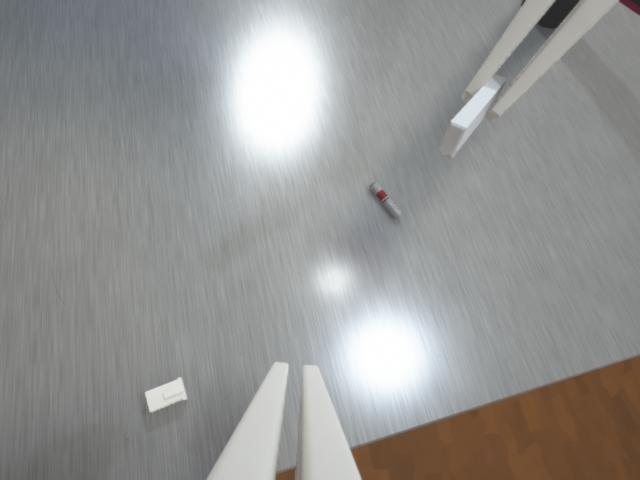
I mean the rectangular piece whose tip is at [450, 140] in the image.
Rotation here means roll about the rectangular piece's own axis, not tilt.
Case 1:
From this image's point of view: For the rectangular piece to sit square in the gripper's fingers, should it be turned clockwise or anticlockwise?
Clockwise
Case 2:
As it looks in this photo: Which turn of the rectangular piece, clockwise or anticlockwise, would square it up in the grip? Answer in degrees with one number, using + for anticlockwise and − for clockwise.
-15
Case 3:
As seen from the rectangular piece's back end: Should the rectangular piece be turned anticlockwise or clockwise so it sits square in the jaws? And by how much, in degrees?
Anticlockwise, 15°
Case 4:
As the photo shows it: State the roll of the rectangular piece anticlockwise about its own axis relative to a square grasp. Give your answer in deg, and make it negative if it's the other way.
+15
